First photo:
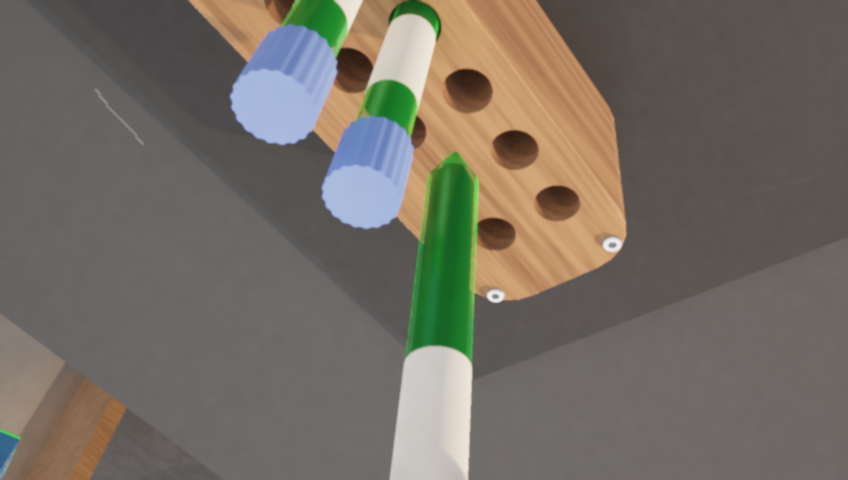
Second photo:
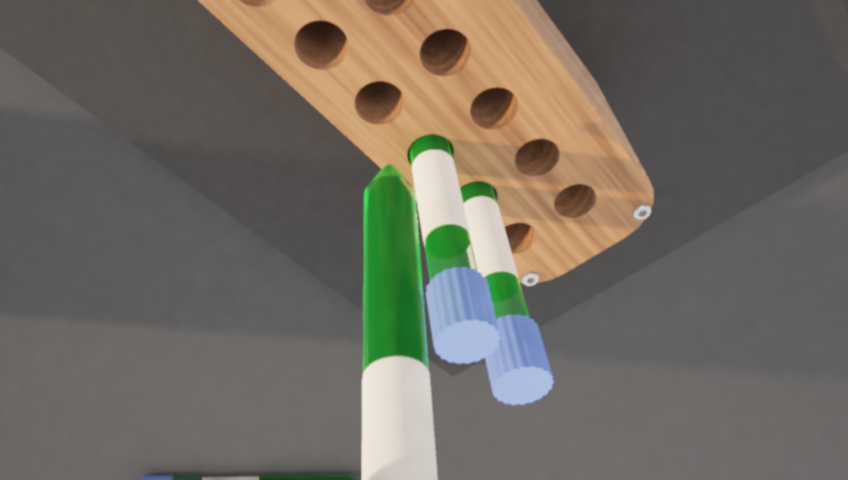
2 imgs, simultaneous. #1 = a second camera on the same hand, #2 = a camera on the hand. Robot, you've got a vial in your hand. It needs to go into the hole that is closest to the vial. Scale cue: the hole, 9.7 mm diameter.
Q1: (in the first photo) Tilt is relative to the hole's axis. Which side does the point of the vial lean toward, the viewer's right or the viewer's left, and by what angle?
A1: The viewer's left, 3°
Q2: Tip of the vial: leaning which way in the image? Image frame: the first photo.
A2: Left
